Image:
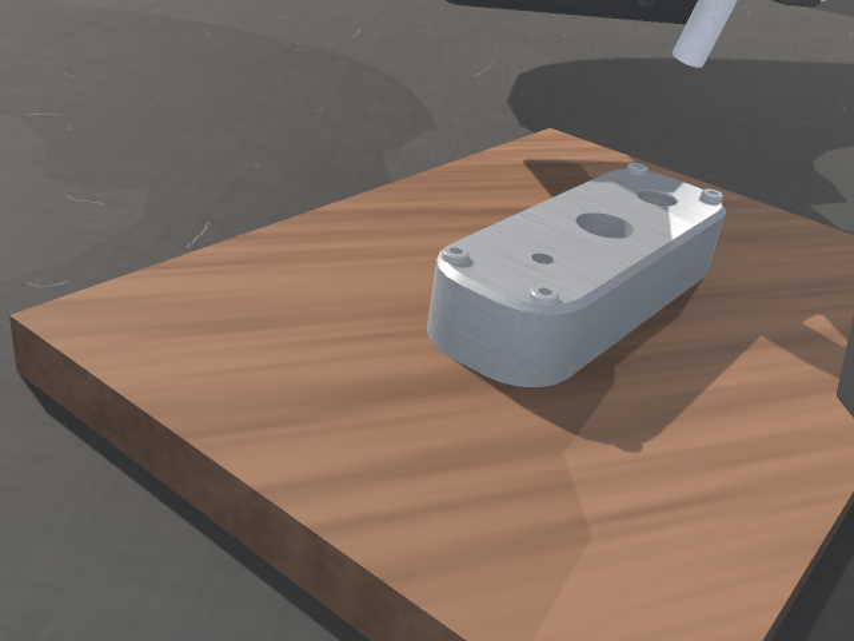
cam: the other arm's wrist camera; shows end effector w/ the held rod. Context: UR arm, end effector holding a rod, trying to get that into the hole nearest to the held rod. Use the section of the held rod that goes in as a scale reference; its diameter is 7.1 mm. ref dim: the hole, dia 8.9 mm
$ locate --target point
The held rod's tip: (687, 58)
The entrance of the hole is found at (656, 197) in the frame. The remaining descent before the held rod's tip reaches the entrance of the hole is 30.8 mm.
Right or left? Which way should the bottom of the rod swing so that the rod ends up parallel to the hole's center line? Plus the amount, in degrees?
Right, 12 deg
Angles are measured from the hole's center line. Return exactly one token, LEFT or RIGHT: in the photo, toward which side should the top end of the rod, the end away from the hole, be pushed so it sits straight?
LEFT
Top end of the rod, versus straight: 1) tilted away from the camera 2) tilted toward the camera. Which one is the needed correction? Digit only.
1
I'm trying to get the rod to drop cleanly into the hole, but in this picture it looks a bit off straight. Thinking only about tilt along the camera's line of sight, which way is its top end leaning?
Toward the camera
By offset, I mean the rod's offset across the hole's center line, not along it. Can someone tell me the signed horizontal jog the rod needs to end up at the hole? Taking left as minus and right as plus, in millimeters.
+1.3 mm
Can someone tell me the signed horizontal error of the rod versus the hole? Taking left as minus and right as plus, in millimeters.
-1.3 mm
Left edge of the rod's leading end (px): (672, 52)
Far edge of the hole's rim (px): (658, 191)
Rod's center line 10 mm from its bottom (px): (710, 14)
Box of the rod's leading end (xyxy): [672, 50, 703, 67]
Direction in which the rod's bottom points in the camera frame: [-0.29, 0.72, 0.63]
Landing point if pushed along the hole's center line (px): (652, 192)
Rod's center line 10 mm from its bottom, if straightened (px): (700, 10)
